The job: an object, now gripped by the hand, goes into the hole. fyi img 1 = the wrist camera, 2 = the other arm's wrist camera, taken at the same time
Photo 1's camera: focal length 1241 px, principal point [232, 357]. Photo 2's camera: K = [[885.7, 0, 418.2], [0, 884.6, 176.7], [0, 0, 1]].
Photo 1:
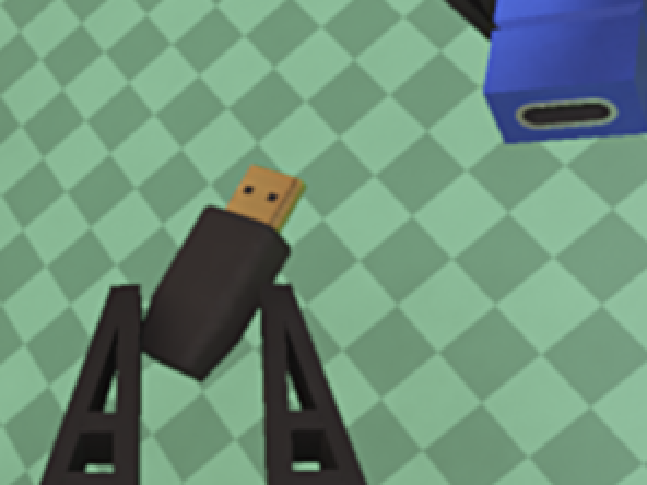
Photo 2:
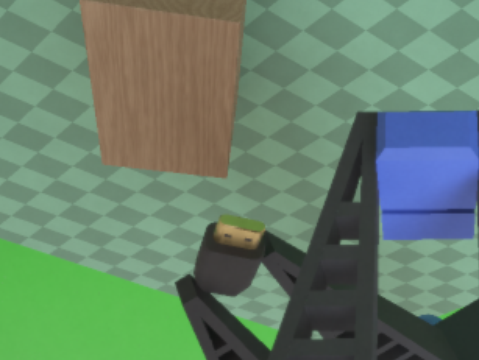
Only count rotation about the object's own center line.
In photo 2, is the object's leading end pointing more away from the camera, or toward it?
toward
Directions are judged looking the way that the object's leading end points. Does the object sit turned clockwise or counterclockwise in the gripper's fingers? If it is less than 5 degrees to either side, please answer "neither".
counterclockwise
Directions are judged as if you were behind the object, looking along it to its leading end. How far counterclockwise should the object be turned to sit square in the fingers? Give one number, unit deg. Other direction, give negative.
-34
